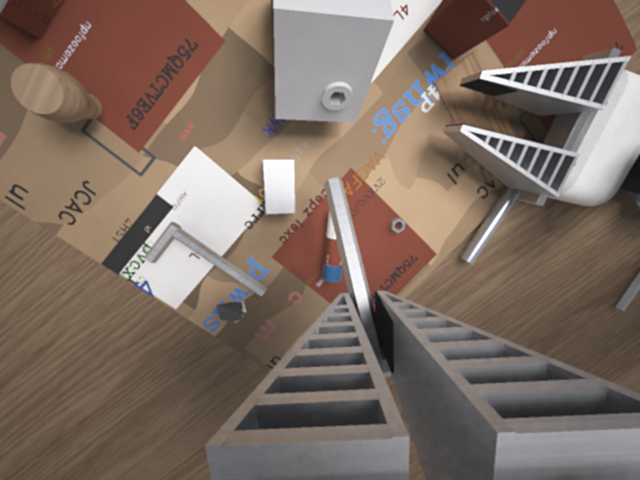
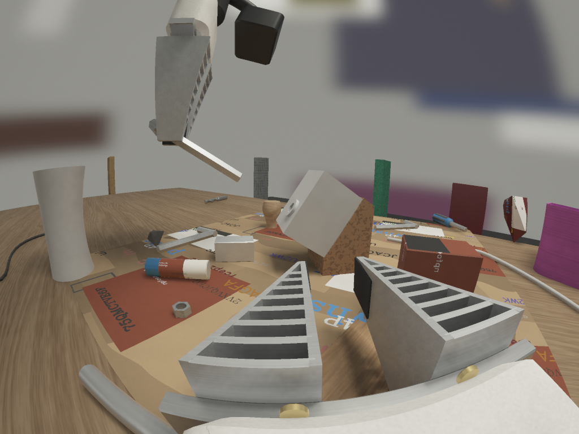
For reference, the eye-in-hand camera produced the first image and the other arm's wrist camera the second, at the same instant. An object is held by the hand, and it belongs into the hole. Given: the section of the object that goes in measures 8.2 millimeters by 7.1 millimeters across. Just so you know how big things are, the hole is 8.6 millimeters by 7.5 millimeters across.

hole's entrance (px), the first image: (337, 98)
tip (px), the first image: (332, 181)
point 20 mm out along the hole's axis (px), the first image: (340, 133)
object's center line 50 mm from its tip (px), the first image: (359, 294)
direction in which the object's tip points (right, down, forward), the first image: [-0.19, -0.94, 0.27]
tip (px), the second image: (239, 178)
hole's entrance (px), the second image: (290, 207)
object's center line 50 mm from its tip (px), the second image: (183, 142)
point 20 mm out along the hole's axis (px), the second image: (268, 193)
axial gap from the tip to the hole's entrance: 44 mm
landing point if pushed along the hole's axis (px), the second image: (288, 208)
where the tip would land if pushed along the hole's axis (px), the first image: (326, 101)
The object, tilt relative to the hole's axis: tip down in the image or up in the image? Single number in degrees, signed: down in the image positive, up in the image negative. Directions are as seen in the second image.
0
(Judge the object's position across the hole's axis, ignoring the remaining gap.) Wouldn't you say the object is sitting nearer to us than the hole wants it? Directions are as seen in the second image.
No
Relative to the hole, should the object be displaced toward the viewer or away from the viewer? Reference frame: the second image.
Toward the viewer
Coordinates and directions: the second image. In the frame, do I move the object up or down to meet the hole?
up
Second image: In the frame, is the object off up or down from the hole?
down
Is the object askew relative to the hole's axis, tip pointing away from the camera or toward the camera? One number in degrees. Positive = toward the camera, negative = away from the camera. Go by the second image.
-8
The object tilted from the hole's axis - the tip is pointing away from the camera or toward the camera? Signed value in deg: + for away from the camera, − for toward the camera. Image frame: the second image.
8
